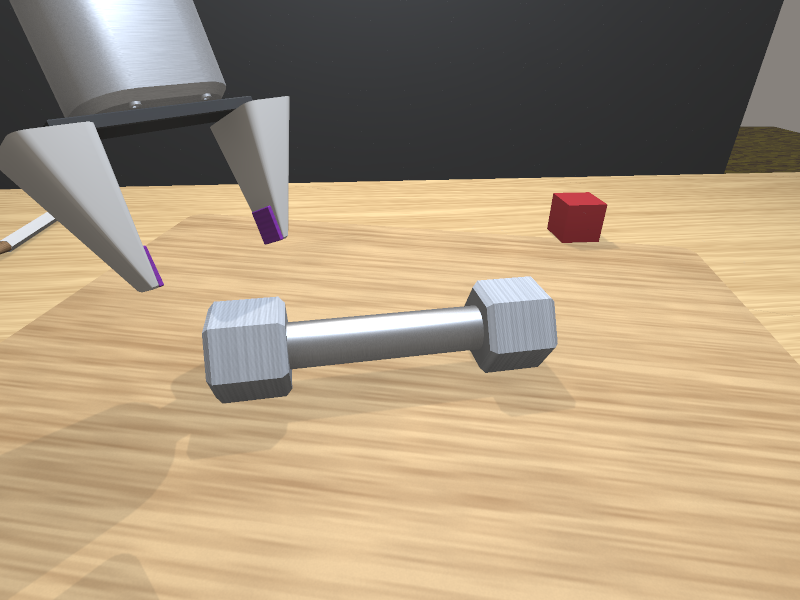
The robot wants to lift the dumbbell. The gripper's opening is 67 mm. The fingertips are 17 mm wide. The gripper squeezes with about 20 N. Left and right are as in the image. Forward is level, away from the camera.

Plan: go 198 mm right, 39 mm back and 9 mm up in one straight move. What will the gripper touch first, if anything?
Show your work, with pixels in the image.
Path of the gripper's tip: [220, 262] to [648, 290]
Height above the table: 58 mm to 67 mm
Nothing is in the way.
Answer: Nothing
